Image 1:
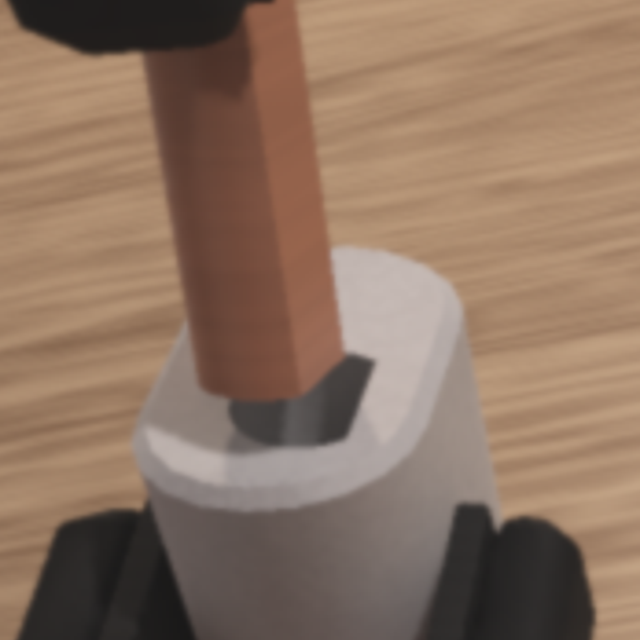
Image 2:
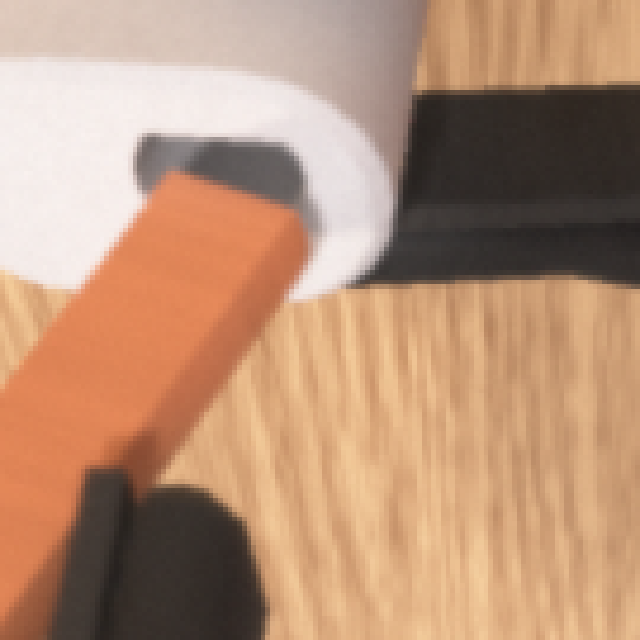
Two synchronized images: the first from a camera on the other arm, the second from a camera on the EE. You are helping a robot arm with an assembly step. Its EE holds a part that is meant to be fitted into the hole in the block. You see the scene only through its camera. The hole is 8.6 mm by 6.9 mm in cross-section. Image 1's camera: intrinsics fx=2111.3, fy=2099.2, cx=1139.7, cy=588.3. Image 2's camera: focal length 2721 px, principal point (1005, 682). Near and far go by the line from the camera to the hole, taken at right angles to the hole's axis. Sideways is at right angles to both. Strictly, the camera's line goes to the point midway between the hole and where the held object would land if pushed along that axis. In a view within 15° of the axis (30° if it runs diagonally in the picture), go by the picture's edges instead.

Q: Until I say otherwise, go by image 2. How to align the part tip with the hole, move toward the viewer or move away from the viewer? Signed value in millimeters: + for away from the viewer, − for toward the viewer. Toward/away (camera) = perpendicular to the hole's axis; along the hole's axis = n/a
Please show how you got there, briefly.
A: Image 2: leading end at (235, 225), hole at (220, 178)
Image 1: leading end at (280, 374), hole at (313, 398)
Let g be the gap along the axis, d the offset away from image 2's camera, and s the offset to the right in image 2
s ≈ 1.2 mm
In image 2 it looks 2.1 mm out along the axis: 0.66 g + 0.75 d = 2.1
In image 1 it looks -1.3 mm across the axis (right is positive): -0.8 d - 0.6 s = -1.3
Solving: g = 2.4 mm, d = 0.7 mm
Final answer: -0.7

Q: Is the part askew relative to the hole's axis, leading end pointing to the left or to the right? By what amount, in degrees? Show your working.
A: Leading end at (235, 225)
20 mm back along its center line: (36, 495)
If it were straight, that would be at (171, 512)
The difference has a component of 135.9 px to the left
At about 23.16 px/mm, that's 135.9 / 23.16 = 5.9 mm
Its back end leans asin(5.9 / 20) = 17° that way, so its leading end points to the right
Final answer: 17° right

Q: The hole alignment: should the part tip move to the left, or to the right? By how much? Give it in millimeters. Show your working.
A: Leading end at (235, 225), hole at (220, 178)
Gap along the axis ≈ 2.3 mm
Pushed straight in, it lands at (242, 195)
Its miss has a component of 24.7 px to the right
Scale that way ≈ 20.73 px/mm
Offset = 24.7 / 20.73 = 1.2 mm
Final answer: 1.2 mm left
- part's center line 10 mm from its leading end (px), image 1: (251, 188)
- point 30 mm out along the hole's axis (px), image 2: (116, 623)
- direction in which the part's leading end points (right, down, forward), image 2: [0.28, -0.72, 0.63]
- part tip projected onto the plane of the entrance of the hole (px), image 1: (289, 408)

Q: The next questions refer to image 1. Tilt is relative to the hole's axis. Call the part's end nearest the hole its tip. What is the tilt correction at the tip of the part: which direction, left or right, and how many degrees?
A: Right, 6°

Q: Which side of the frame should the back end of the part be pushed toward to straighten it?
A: Left
